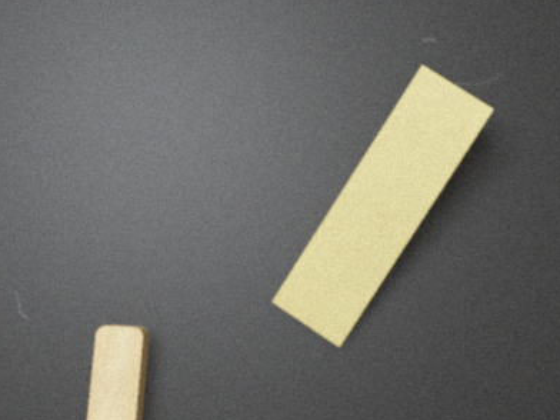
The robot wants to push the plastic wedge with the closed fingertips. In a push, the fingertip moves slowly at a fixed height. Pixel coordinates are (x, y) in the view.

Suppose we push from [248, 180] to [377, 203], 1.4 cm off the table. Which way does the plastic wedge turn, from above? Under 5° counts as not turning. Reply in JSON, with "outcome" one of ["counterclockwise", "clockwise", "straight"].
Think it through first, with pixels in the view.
In the view, it goes mostly right.
The center of mass is at [399, 177].
The push's line passes below the center of mass.
Pushing right, below the center of mass, turns it counterclockwise.
Answer: {"outcome": "counterclockwise"}
